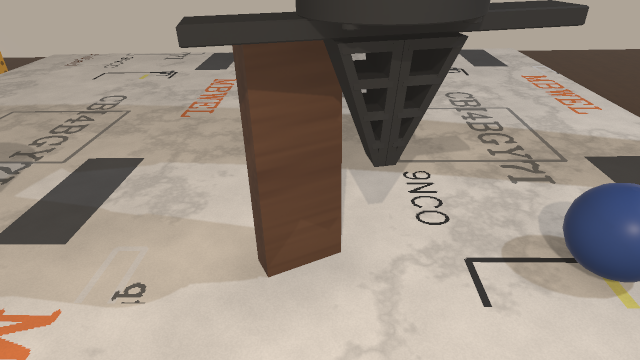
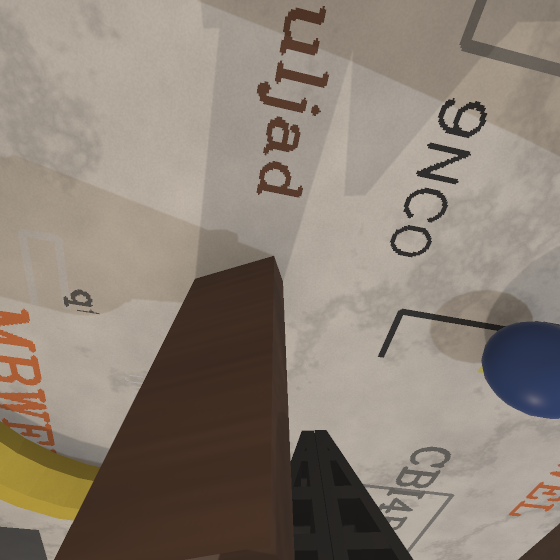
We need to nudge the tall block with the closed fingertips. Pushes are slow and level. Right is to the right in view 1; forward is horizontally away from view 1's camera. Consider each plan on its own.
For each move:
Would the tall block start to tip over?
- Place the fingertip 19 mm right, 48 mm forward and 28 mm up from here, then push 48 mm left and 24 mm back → Yes.
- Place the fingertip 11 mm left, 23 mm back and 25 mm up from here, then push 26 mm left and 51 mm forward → Yes.
